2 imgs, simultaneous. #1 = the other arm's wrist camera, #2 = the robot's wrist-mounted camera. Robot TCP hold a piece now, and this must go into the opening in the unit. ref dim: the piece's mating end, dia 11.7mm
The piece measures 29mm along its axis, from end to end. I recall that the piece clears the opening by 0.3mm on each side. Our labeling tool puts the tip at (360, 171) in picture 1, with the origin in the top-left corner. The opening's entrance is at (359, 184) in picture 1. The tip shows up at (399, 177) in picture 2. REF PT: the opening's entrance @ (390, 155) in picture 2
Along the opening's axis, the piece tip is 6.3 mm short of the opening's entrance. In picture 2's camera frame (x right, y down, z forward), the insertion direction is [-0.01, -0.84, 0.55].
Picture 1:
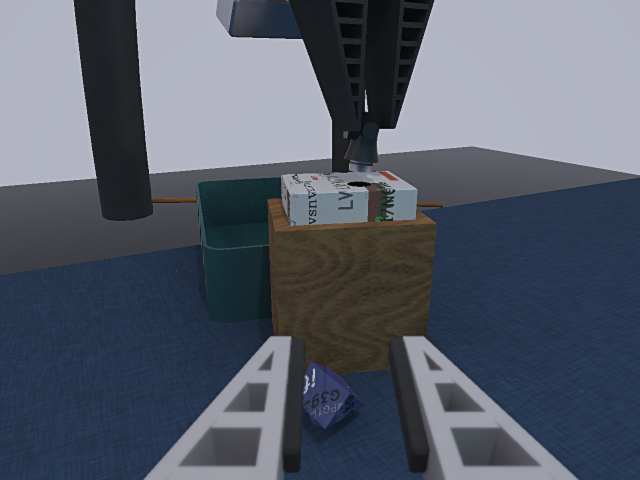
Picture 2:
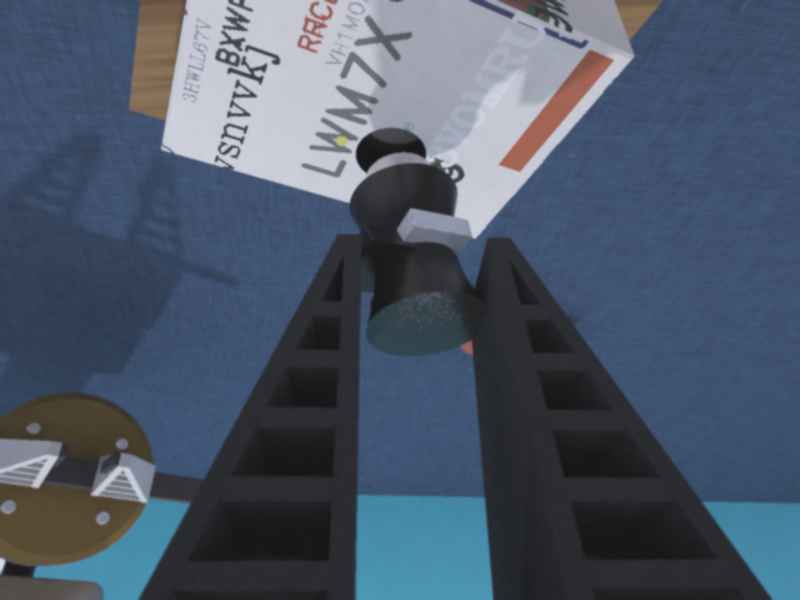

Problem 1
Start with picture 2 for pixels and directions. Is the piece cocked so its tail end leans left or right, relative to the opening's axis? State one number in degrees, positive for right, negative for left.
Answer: 7
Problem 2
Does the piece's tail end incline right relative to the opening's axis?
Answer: yes
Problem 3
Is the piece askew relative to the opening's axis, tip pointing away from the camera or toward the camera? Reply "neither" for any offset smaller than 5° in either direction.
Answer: neither
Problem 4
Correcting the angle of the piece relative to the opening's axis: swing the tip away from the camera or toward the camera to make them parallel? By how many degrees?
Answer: away, 1°
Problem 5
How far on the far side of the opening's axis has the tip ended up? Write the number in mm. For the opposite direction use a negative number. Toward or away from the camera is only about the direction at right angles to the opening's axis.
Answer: -1
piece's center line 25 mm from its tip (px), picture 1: (366, 120)
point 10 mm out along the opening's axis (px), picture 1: (359, 164)
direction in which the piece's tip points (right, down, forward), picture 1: [-0.11, 0.96, 0.27]
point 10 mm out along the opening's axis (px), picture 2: (391, 198)
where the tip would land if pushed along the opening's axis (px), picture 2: (398, 151)
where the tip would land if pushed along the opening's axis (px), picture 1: (359, 183)
